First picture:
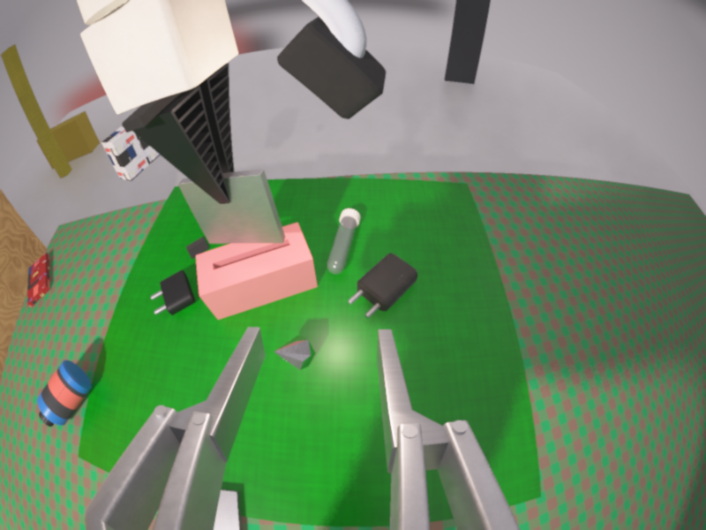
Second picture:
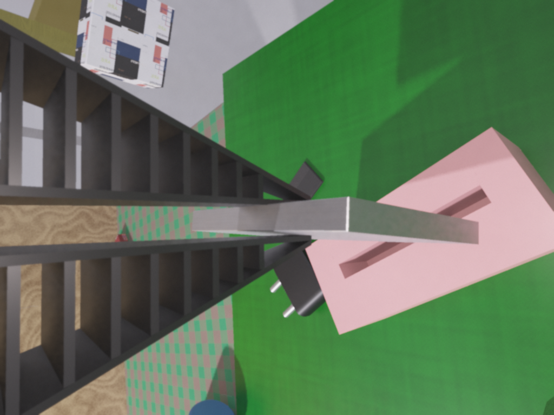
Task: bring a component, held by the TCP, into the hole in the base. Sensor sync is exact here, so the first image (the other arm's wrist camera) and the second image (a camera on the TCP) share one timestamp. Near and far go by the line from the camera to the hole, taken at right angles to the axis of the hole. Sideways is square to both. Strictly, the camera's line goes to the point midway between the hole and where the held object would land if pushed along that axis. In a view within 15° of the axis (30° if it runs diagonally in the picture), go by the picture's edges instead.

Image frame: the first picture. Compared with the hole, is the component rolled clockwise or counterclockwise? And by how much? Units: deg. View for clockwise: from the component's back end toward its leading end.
clockwise, 28.1 degrees
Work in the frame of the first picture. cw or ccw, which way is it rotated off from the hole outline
cw
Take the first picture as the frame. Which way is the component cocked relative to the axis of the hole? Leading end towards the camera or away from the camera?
towards
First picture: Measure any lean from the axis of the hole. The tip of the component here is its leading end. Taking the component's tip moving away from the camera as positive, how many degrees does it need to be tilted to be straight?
6.2°
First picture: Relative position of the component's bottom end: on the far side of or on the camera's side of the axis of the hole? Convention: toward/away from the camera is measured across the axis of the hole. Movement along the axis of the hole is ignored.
far side
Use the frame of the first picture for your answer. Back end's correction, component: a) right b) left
a
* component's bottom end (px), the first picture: (245, 240)
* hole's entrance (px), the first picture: (250, 254)
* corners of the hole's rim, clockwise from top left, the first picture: (212, 263), (288, 238), (290, 245), (213, 270)
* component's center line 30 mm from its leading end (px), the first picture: (232, 211)
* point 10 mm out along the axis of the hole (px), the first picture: (247, 246)
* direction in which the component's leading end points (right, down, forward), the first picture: [0.08, 0.65, 0.76]
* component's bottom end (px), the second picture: (382, 232)
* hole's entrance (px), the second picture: (403, 238)
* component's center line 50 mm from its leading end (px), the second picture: (281, 221)
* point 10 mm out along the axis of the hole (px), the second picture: (391, 238)
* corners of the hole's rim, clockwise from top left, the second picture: (338, 264), (479, 184), (491, 202), (344, 279)
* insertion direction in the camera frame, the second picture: [0.71, 0.05, 0.71]
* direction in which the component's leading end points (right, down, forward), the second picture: [0.77, 0.11, 0.63]
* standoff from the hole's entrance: 14.6 mm
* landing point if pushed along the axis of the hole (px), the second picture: (400, 232)
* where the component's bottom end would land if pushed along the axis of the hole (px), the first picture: (250, 251)
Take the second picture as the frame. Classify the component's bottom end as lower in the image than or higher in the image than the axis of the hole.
higher
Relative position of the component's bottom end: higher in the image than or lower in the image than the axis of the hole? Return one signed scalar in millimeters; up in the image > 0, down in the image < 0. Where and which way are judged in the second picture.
2.4
